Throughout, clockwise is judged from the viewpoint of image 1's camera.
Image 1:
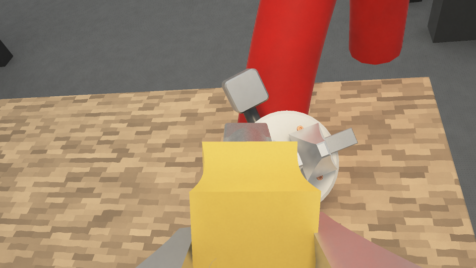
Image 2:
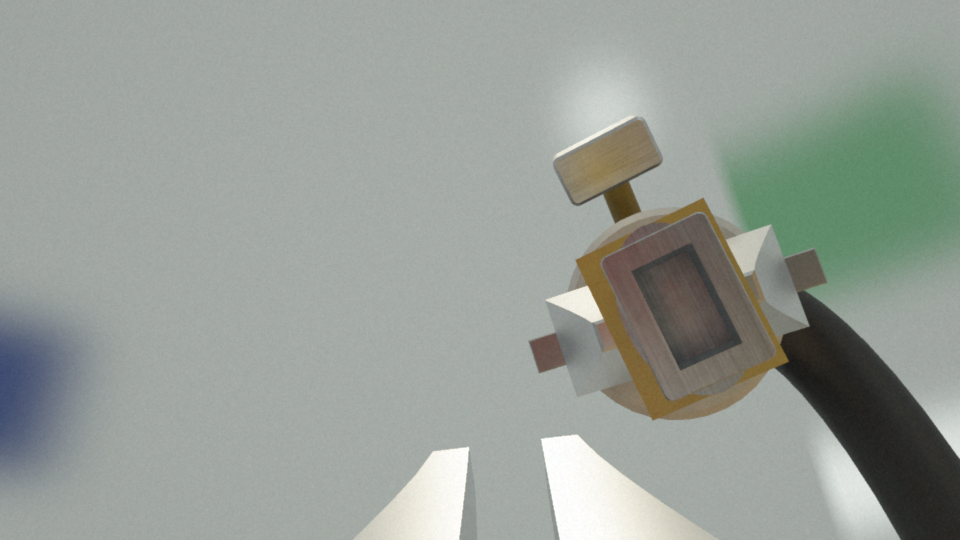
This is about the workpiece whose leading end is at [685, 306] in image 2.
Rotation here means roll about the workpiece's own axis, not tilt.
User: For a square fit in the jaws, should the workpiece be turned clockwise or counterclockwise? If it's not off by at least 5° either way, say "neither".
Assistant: counterclockwise
